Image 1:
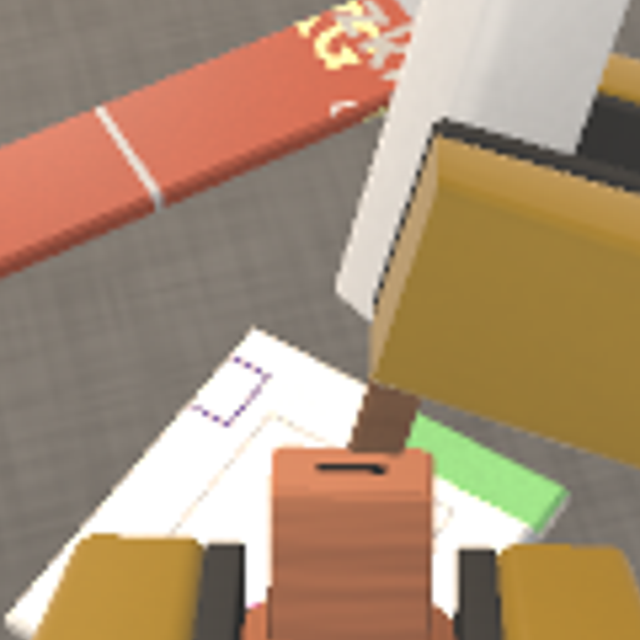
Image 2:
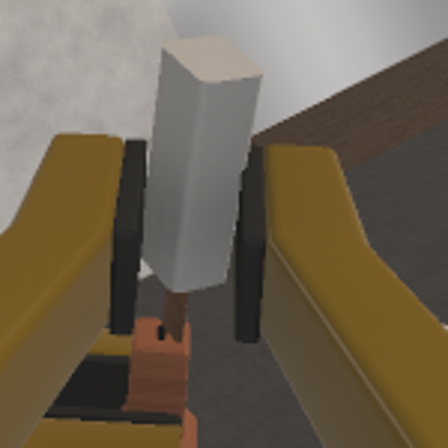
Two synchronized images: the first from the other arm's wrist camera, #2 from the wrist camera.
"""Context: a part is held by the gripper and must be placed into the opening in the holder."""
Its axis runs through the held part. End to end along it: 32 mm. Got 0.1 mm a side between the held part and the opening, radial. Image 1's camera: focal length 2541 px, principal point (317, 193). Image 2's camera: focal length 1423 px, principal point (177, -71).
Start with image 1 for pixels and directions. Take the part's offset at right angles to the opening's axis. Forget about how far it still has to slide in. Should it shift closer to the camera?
Yes
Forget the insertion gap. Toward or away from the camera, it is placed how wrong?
Too far away from the camera
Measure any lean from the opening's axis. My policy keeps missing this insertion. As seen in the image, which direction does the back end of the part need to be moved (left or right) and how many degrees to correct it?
Left, 16 degrees
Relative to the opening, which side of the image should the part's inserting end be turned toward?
Right
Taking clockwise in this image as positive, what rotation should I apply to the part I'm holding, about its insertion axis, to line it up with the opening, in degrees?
+32°
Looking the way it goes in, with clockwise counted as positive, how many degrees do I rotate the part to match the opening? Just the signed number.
+32
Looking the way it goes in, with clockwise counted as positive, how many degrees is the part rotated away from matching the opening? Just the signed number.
-32
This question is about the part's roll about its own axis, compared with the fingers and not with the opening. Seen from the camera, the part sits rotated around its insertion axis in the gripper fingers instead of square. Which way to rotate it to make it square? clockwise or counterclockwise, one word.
clockwise
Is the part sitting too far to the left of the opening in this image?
No
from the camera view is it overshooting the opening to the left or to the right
to the right
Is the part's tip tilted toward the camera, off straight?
Yes.
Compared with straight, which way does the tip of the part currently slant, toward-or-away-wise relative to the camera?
Toward the camera
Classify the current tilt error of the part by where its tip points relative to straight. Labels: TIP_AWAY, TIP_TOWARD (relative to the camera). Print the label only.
TIP_TOWARD
